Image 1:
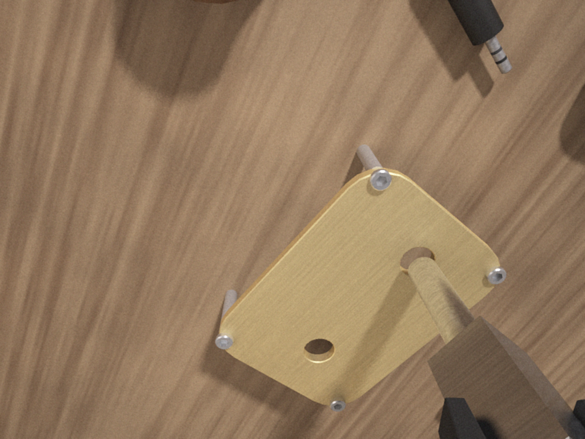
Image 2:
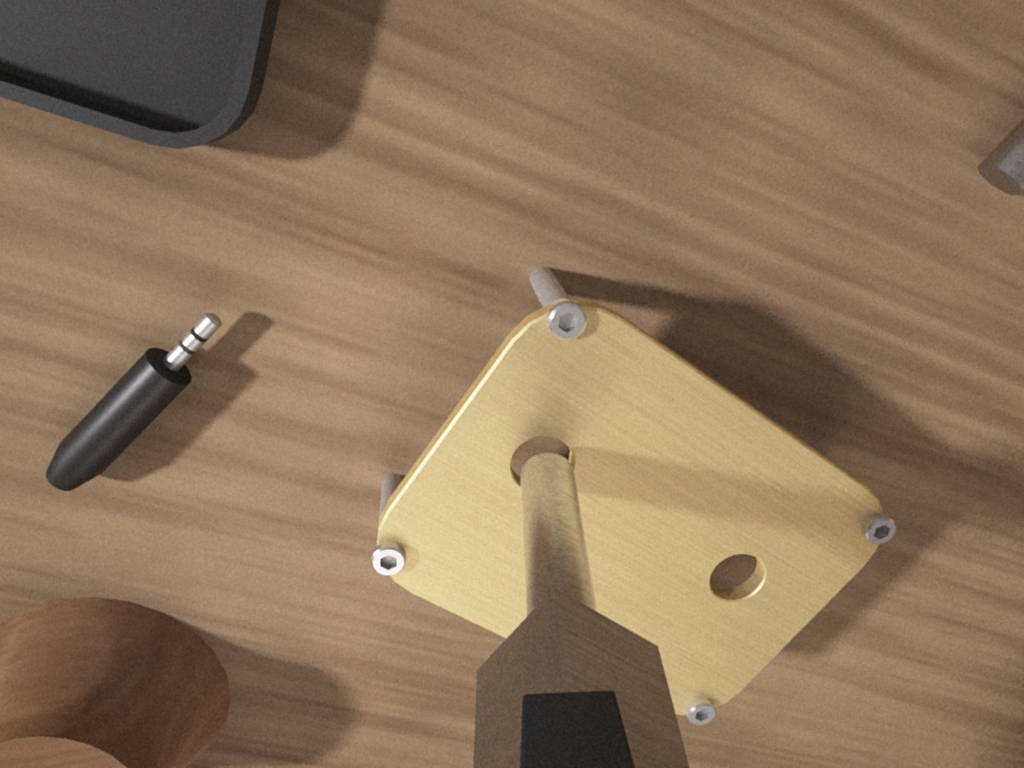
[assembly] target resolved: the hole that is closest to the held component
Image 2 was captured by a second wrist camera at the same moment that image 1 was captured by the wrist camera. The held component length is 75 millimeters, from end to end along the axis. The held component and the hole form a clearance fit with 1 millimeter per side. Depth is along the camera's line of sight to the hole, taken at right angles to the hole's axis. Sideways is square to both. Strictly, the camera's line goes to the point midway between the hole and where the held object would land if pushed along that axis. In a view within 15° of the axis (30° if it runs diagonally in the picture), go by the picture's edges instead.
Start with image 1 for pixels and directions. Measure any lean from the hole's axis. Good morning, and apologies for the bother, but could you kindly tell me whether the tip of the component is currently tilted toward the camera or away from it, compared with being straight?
Away
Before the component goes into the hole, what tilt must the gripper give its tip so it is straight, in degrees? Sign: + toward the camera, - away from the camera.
+6°
